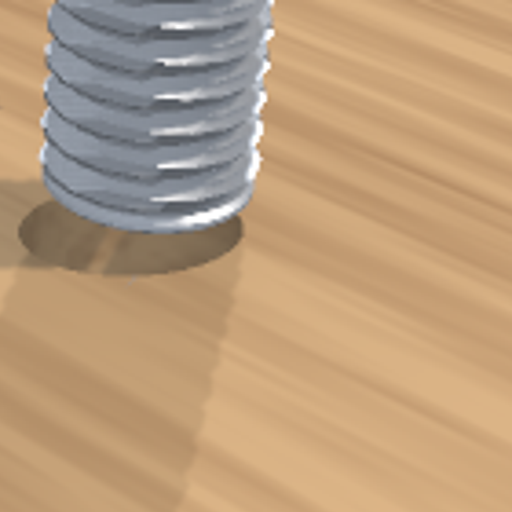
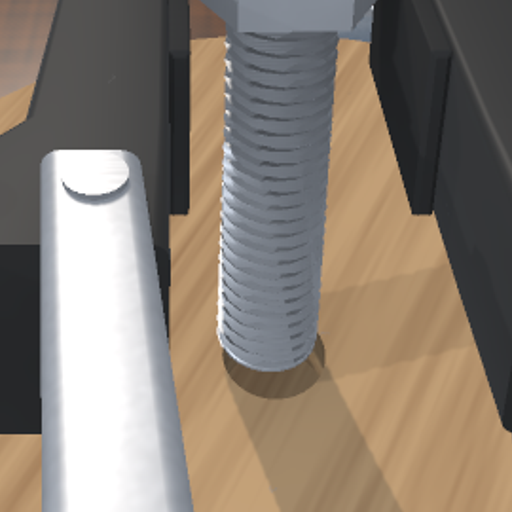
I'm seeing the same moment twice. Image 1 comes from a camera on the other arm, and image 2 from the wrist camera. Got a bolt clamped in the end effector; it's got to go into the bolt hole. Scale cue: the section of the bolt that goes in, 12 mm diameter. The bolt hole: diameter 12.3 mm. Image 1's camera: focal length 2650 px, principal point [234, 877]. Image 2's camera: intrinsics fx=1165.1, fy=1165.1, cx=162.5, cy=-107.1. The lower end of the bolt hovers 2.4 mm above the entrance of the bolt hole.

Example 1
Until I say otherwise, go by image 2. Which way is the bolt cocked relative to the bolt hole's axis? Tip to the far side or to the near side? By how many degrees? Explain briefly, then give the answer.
Tip at [266, 335]
30 mm back along its center line: [277, 130]
If it were straight, that would be at [264, 152]
The difference has a component of 24.5 px to the far side
At about 6.66 px/mm, that's 24.5 / 6.66 = 3.7 mm
Its back end leans asin(3.7 / 30) = 7° that way, so its tip points to the near side
Final answer: 7 deg to the near side
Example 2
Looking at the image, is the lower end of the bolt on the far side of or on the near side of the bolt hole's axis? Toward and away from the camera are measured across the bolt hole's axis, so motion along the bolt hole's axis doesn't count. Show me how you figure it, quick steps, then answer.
Image 2: tip at [266, 335], bolt hole at [273, 353]
Image 1: tip at [147, 184], bolt hole at [131, 229]
Let g be the gap along the axis, d the offset away from image 2's camera, and s the offset to the right in image 2
s ≈ -0.8 mm
In image 2 it looks 1.9 mm out along the axis: 0.59 g + 0.81 d = 1.9
In image 1 it looks 2.4 mm out along the axis: 0.92 g - 0.17 d - 0.35 s = 2.4
Solving: g = 2.4 mm, d = 0.6 mm
Final answer: far side
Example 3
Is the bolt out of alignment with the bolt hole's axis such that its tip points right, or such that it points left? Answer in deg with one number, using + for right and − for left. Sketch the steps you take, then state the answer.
Tip at [266, 335]
30 mm back along its center line: [277, 130]
If it were straight, that would be at [264, 152]
The difference has a component of 13.3 px right
At about 9.38 px/mm, that's 13.3 / 9.38 = 1.4 mm
Its back end leans asin(1.4 / 30) = 3° that way, so its tip points left
Final answer: -3
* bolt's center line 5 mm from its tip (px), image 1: [154, 97]
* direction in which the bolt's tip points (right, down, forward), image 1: [-0.09, 0.74, 0.67]
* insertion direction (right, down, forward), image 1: [0.00, 0.80, 0.60]
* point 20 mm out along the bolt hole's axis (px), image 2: [272, 238]
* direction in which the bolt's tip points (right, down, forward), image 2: [0.00, 0.90, 0.43]
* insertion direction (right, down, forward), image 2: [0.06, 0.85, 0.53]
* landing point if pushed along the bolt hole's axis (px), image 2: [266, 348]
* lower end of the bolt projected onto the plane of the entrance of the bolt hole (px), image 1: [148, 225]
